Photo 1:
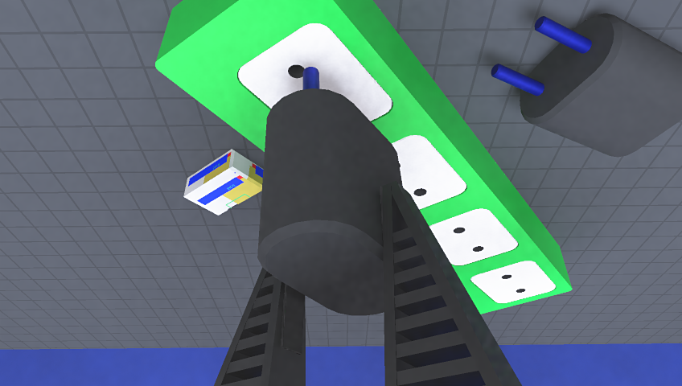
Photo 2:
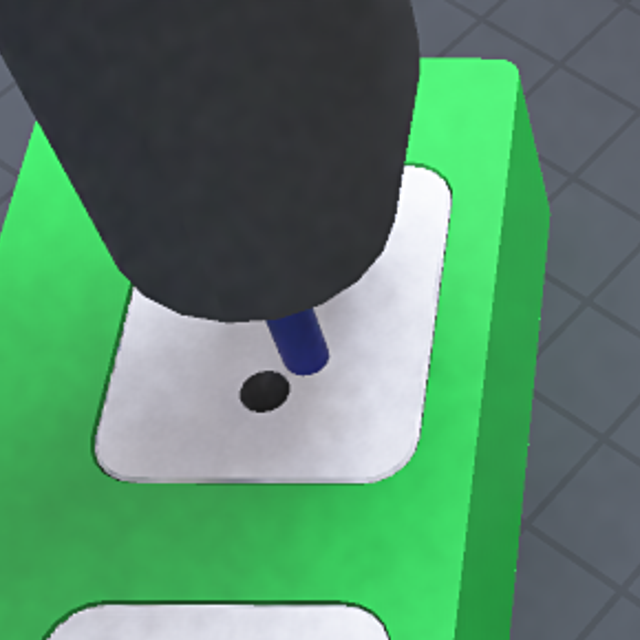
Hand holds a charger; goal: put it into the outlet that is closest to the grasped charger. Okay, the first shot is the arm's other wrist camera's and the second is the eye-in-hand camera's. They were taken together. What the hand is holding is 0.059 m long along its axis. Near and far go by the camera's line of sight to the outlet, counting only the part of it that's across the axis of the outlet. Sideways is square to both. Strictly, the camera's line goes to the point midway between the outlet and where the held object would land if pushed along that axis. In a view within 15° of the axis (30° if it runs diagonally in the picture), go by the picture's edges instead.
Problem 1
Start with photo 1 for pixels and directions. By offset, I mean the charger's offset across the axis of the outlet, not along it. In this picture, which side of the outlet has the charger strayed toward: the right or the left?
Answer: It has strayed toward the right.
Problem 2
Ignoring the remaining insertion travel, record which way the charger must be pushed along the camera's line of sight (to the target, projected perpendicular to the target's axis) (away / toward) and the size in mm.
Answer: Away, 3.8 mm
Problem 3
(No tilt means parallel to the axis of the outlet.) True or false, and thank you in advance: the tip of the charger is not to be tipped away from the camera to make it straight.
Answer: True
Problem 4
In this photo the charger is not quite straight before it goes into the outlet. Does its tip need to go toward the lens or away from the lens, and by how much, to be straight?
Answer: Toward the lens, 4°
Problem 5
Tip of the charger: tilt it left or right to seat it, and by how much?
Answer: Right by 2°
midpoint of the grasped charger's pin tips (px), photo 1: [332, 94]
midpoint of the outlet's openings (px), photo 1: [317, 92]
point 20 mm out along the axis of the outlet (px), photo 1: [316, 143]
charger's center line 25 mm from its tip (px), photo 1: [335, 158]
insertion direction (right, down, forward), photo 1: [-0.01, -0.81, 0.59]
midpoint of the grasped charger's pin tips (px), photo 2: [322, 281]
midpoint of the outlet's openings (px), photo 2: [280, 312]
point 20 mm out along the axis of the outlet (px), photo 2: [209, 183]
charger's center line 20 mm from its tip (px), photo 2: [272, 138]
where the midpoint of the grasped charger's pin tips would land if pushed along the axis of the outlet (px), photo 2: [336, 309]
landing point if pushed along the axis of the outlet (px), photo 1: [332, 82]
